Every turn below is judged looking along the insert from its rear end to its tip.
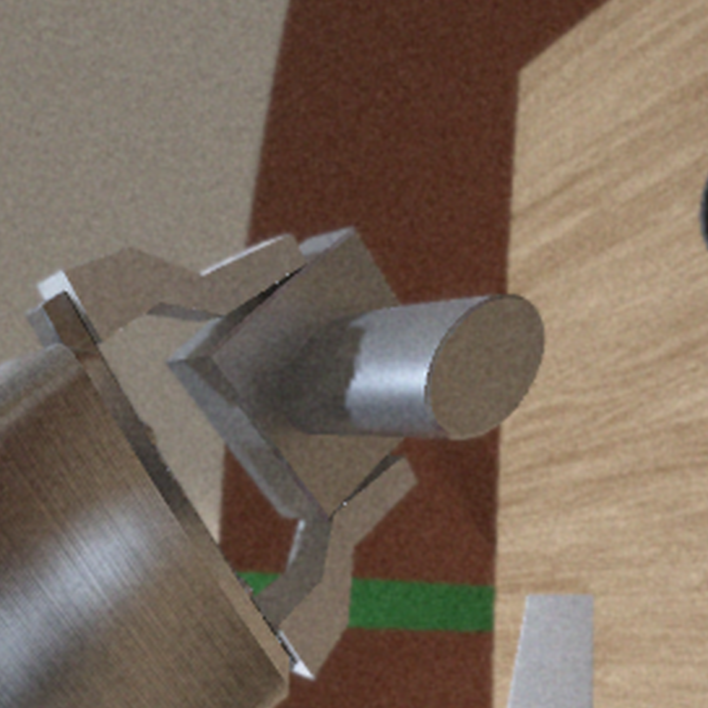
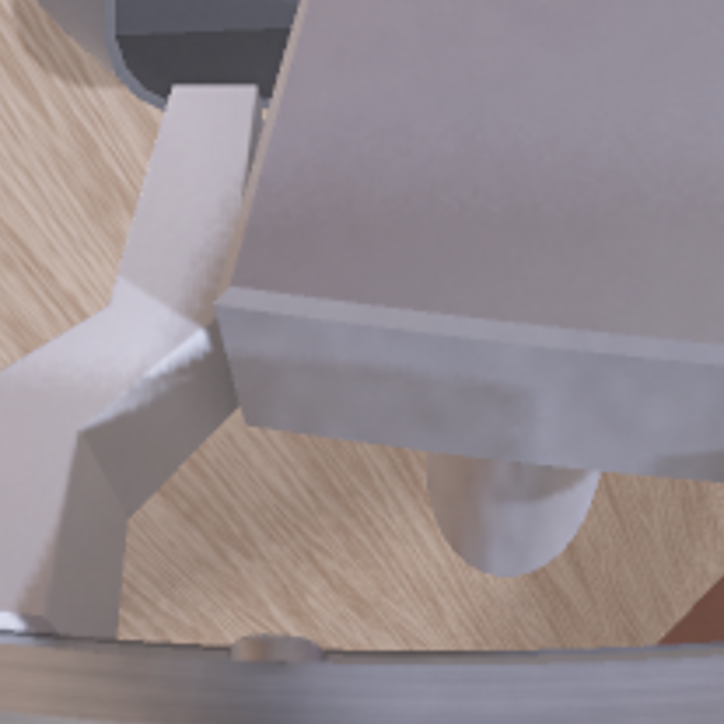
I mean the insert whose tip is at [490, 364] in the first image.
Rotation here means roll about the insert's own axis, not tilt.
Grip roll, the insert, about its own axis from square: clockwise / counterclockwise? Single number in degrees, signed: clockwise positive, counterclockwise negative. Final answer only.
8
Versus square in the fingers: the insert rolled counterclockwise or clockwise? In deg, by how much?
clockwise, 8°
